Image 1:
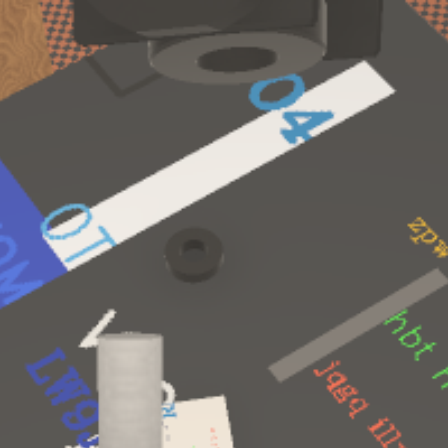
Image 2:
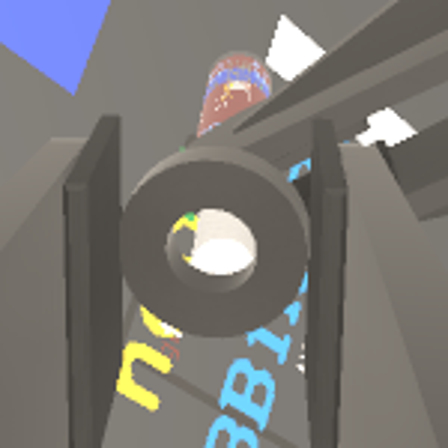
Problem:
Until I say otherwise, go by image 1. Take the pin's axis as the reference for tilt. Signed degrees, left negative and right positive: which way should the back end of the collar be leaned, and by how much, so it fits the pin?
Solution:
+2°
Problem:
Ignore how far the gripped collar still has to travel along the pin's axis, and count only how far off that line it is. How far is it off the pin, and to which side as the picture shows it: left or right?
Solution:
11 mm to the right
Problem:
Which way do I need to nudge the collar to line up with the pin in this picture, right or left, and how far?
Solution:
Left, 11 mm
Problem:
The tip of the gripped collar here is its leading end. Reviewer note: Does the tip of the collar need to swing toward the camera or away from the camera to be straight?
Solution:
The tip needs to swing 8° away from the camera.
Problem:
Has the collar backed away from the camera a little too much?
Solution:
No
